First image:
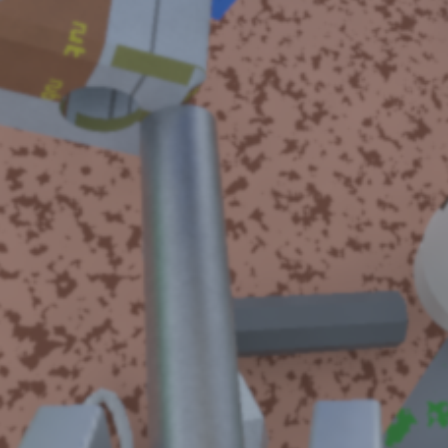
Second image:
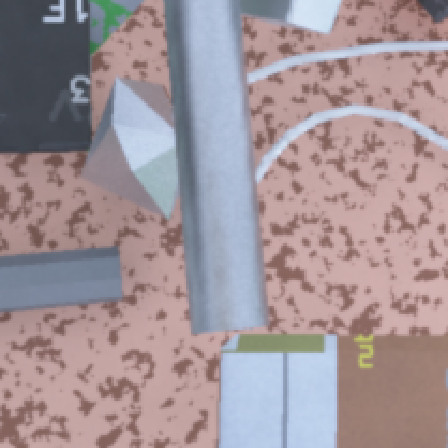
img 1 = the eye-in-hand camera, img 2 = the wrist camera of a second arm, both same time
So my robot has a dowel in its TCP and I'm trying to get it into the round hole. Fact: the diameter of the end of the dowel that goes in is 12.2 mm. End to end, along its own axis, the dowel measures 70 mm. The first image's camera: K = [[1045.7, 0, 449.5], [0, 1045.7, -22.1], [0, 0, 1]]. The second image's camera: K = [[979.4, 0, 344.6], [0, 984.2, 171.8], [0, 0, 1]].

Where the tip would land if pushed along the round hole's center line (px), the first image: [178, 122]
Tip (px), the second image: [230, 329]
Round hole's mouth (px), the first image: [100, 109]
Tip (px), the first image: [178, 127]
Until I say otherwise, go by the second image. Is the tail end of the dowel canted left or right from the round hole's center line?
Left
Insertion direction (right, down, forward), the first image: [-0.10, -0.73, 0.67]
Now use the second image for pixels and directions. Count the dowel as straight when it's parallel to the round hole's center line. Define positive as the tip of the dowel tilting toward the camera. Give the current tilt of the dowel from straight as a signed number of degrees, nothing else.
-2.4
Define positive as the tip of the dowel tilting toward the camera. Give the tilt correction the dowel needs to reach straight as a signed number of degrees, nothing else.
2.4
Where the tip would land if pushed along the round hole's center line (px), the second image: [230, 335]
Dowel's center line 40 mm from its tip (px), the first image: [192, 368]
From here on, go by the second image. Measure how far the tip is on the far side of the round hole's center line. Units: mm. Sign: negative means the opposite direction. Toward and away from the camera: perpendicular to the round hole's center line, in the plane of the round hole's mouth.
-0.7
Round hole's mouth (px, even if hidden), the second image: [311, 336]
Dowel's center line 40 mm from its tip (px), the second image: [208, 74]
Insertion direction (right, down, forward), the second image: [0.00, 0.98, -0.19]
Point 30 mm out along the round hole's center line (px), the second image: [312, 145]
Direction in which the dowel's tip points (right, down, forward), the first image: [-0.22, -0.73, 0.65]
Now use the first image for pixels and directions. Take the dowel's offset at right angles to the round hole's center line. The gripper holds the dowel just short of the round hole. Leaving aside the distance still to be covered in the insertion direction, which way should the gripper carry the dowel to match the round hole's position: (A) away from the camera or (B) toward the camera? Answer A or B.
B
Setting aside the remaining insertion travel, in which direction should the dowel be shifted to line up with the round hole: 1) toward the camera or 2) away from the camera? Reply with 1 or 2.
1
